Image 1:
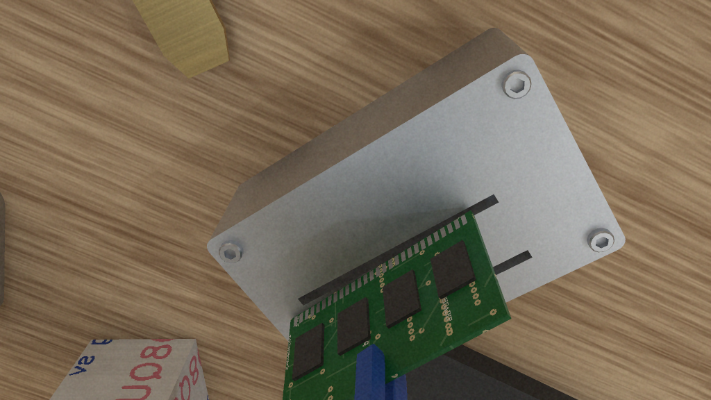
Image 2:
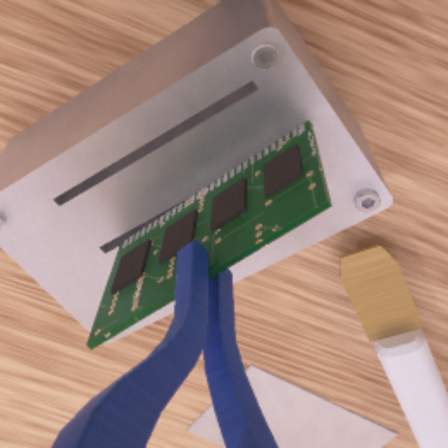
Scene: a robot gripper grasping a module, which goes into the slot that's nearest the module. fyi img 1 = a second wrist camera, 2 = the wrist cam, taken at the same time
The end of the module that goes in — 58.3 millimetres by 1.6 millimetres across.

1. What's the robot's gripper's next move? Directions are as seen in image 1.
Tilt the module's back end 4° left and 7° towards the camera, pivoting on its leading end. Twist it 4° clockwise, as seen from its back end. Shift the module 4 mm right and 4 mm towards the camera. Then guide it straight in.

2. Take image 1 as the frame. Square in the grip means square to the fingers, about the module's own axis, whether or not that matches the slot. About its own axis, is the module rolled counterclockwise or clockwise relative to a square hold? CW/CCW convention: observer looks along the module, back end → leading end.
clockwise
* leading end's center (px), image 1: (376, 269)
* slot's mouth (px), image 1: (392, 253)
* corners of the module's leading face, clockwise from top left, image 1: (293, 317), (467, 211), (470, 215), (296, 320)
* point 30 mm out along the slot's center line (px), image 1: (395, 328)
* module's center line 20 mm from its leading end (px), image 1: (381, 325)
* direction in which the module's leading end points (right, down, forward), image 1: [-0.02, -0.54, 0.84]
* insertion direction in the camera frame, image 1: [0.04, -0.44, 0.90]
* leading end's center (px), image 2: (211, 187)
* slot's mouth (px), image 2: (194, 200)
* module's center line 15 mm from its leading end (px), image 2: (207, 220)
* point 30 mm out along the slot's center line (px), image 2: (192, 290)
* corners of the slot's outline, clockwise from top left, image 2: (98, 247), (295, 139), (301, 147), (105, 253)
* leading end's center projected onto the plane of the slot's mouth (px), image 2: (210, 184)
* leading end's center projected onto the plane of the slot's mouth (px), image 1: (376, 267)
